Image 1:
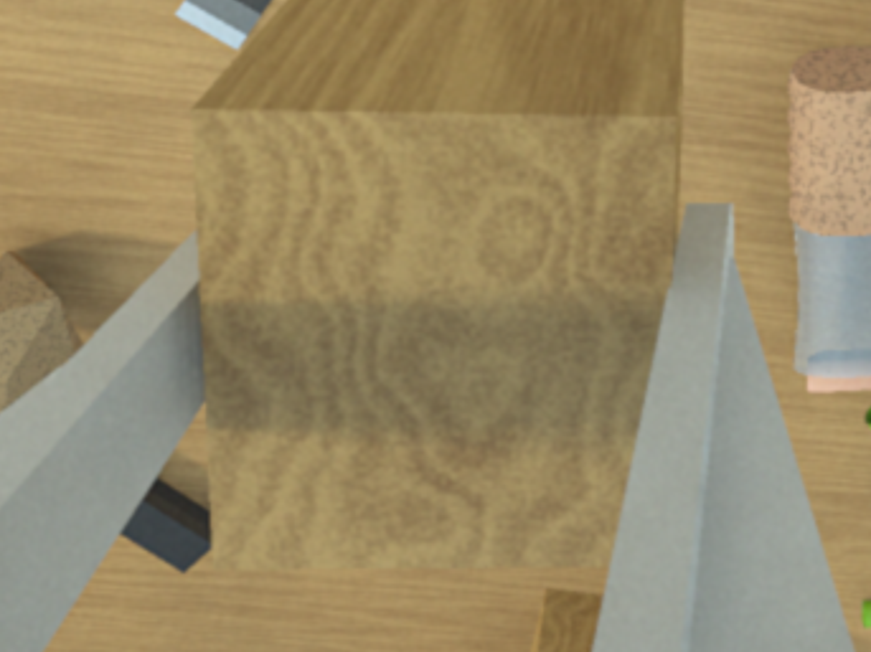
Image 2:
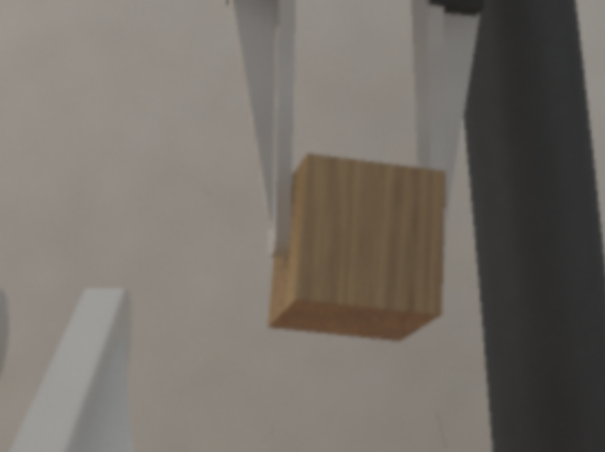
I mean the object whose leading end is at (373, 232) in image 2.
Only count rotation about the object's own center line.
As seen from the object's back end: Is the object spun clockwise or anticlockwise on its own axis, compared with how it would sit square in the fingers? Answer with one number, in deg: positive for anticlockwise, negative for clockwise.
4
